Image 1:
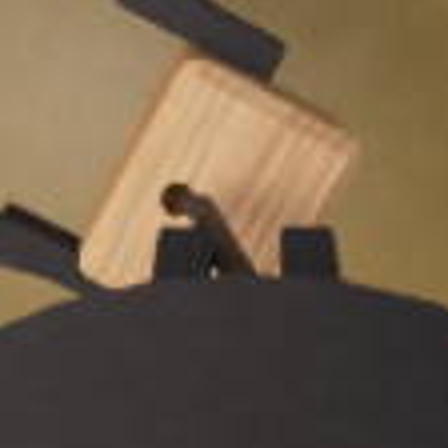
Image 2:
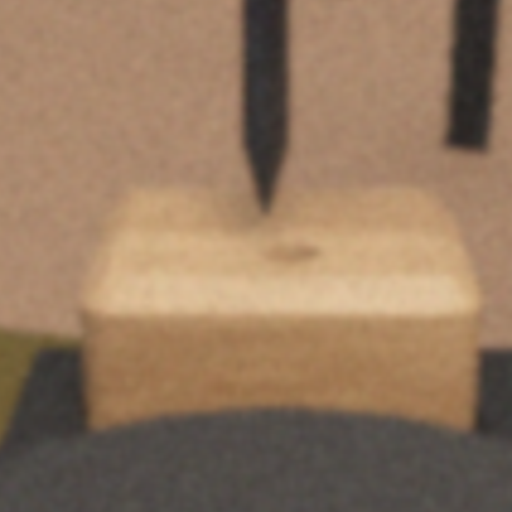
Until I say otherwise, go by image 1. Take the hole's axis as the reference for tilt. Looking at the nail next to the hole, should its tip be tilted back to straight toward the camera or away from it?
Its tip should be tilted back away from the camera.

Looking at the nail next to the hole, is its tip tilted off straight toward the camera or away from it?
Its tip is tilted off toward the camera.

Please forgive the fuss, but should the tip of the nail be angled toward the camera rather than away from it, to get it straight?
No

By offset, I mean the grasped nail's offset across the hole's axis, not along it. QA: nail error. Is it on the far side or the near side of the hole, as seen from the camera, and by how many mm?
Near side, 1.3 mm

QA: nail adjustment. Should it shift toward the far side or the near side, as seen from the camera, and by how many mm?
Far side, 1.3 mm

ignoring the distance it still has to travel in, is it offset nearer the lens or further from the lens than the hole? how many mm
nearer the lens, 1.3 mm

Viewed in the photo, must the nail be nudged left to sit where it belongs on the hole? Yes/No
Yes

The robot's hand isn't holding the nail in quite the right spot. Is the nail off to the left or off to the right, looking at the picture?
It's off to the right.

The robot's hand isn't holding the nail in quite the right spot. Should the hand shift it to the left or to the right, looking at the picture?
It should shift it to the left.

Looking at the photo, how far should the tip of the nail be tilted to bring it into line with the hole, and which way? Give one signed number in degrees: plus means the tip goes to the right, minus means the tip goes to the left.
6.3°
